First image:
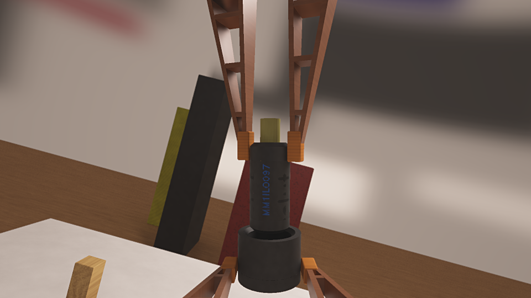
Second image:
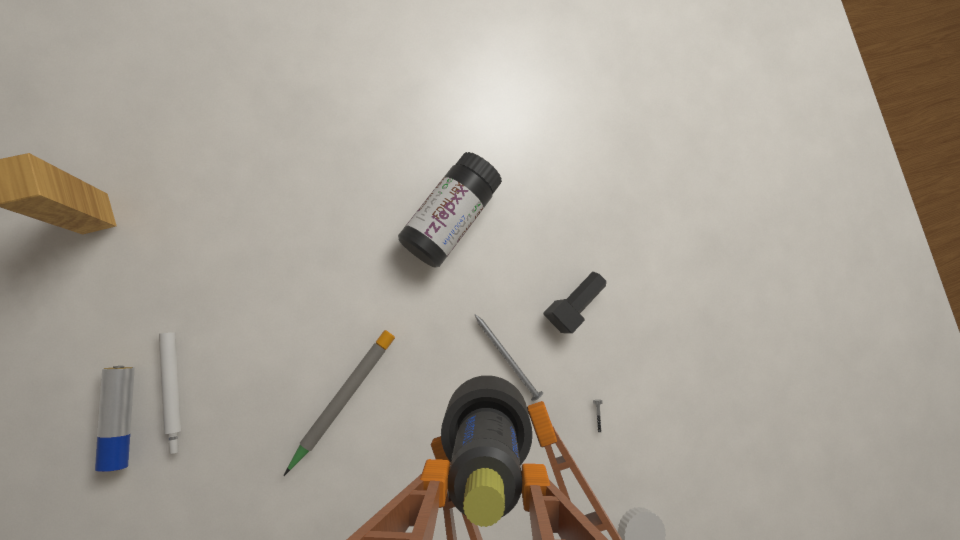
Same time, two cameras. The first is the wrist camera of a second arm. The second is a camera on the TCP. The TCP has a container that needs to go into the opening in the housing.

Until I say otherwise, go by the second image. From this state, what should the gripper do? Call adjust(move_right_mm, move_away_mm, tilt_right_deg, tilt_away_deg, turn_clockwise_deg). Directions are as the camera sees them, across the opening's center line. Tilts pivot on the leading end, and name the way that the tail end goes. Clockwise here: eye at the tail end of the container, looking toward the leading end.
adjust(0.0, 0.0, 0, 0, 0)
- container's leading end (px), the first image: [269, 229]
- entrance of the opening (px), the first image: [269, 231]
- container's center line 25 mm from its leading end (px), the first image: [269, 180]
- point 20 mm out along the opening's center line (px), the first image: [269, 192]
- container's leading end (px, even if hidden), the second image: [486, 435]
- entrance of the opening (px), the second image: [486, 434]
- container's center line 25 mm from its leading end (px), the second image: [485, 460]
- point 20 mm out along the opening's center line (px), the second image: [485, 453]
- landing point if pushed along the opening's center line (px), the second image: [486, 434]
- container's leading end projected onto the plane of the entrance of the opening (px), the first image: [269, 231]
